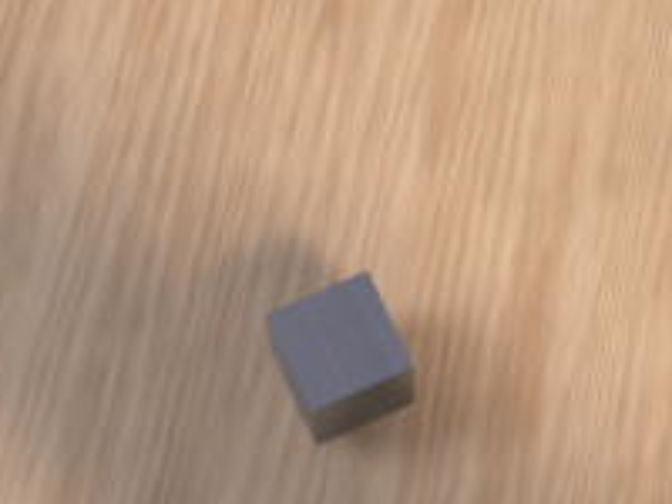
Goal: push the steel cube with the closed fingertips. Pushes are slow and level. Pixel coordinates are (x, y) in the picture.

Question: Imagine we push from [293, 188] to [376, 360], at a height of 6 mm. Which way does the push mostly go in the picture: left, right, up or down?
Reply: down

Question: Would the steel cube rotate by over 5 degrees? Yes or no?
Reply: Yes
